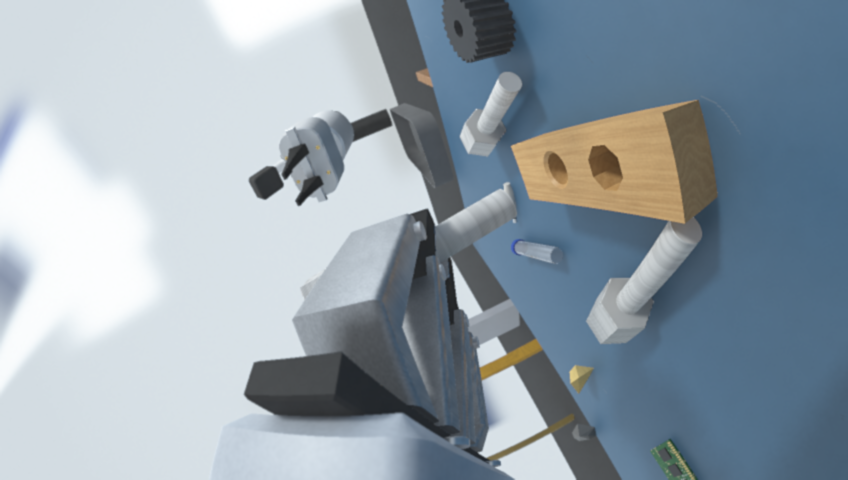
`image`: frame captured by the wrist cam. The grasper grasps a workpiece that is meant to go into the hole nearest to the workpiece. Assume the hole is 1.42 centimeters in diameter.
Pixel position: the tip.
(506, 203)

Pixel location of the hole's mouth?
(555, 169)

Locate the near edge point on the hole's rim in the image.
(563, 166)

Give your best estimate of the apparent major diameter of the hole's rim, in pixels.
33 px

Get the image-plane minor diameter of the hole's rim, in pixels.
17 px

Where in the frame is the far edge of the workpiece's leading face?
(501, 205)

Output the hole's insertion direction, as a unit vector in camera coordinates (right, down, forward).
[0.91, -0.40, 0.05]

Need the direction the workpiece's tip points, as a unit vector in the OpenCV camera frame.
[0.86, -0.50, 0.08]

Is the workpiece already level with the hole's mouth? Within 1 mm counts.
no

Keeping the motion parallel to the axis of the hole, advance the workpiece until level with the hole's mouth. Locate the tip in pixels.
(564, 178)

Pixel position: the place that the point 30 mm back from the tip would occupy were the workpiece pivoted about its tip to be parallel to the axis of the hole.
(435, 235)

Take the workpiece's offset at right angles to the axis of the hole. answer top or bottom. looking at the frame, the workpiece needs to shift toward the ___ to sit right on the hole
top

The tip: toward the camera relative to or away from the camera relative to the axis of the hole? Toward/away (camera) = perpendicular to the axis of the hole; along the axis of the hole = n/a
toward

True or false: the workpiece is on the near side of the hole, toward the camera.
True

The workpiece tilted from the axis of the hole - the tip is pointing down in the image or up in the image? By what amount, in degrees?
up, 6°

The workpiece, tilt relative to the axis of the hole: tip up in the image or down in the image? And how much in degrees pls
up, 6°

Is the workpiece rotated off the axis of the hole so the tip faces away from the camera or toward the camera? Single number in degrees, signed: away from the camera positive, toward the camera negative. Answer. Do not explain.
2

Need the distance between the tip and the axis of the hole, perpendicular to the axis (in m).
0.0063 m
